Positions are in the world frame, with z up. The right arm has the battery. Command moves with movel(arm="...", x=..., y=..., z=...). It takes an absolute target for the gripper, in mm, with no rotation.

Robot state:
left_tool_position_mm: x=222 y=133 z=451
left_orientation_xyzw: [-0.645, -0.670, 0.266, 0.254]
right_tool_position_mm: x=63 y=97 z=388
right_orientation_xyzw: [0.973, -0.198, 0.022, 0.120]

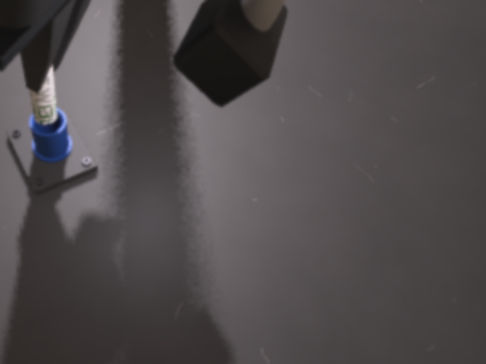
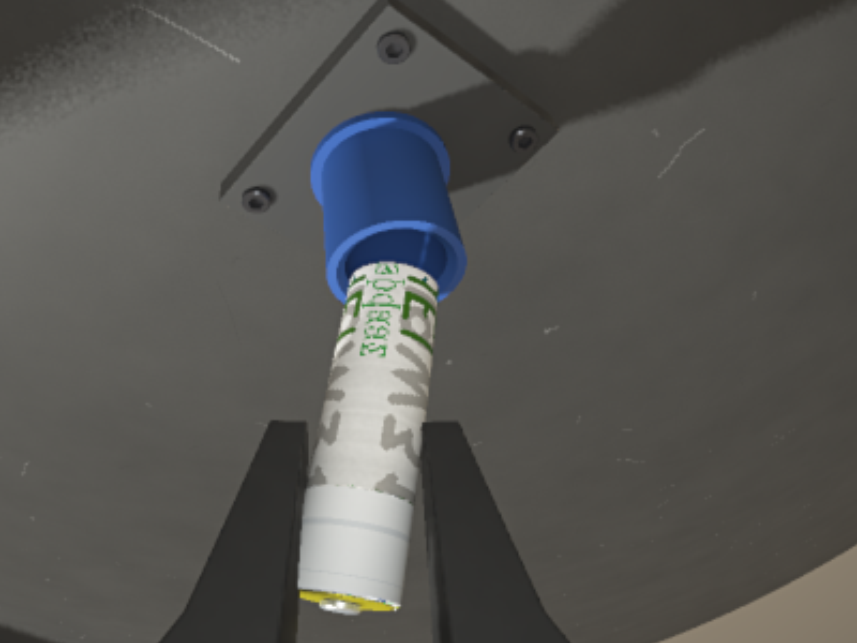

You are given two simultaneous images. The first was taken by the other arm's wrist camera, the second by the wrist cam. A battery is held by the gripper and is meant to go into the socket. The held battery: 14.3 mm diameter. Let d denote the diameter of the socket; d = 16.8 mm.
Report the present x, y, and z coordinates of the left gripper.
x=222 y=133 z=451

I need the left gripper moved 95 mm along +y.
movel(arm="left", x=222, y=228, z=451)

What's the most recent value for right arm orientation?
[0.973, -0.198, 0.022, 0.120]
